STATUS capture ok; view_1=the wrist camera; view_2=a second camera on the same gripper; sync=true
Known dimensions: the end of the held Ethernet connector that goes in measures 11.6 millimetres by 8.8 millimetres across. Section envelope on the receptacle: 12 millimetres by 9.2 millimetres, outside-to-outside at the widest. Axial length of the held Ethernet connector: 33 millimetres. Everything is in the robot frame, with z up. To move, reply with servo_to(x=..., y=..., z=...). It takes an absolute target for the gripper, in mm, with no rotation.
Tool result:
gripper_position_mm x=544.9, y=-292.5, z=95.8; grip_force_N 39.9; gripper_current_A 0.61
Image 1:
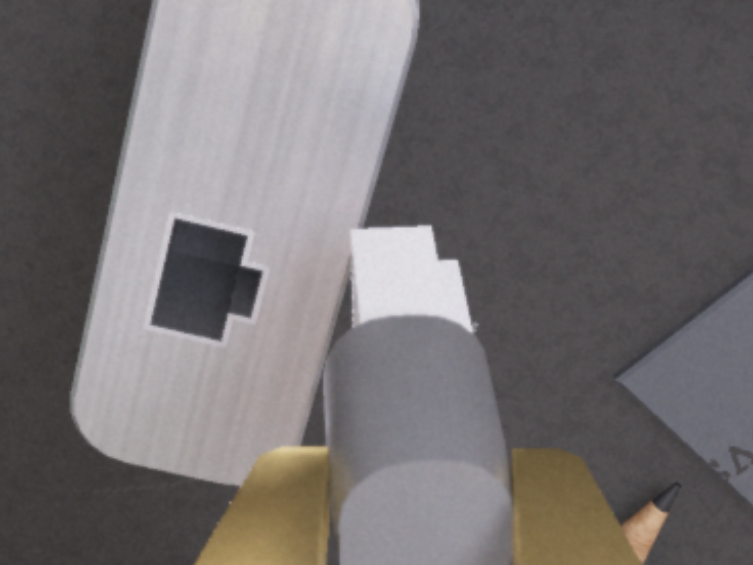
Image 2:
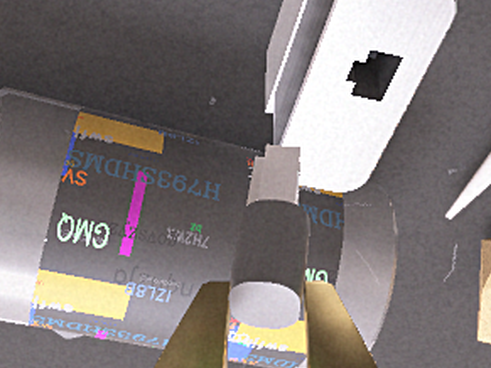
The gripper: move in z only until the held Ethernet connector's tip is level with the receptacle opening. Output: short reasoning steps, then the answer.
Now at x=544.9, y=-292.5, z=95.8
Move by x=0.0, y=0.0, z=-17.0
x: 544.9 + 0.0 = 544.9
y: -292.5 + 0.0 = -292.5
z: 95.8 - 17.0 = 78.8
So: servo_to(x=544.9, y=-292.5, z=78.8)
